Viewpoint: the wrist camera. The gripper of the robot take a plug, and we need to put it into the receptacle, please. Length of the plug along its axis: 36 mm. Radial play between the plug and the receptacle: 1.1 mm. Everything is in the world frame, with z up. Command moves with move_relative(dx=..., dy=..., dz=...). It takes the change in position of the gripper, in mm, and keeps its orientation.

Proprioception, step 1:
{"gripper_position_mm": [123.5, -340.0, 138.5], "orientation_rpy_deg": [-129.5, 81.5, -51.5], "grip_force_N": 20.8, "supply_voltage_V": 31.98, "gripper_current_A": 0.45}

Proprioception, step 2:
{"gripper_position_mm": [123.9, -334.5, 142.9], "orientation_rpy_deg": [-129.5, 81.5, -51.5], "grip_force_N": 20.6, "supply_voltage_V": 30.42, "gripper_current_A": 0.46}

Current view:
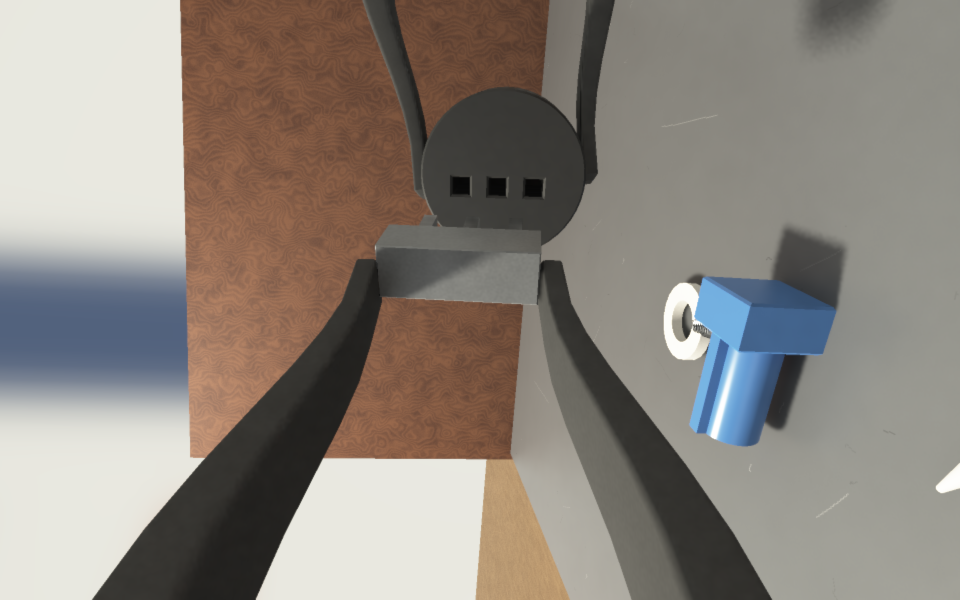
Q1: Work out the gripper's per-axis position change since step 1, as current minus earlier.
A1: [0.4, 5.5, 4.4]
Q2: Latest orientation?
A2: [-129.5, 81.5, -51.5]
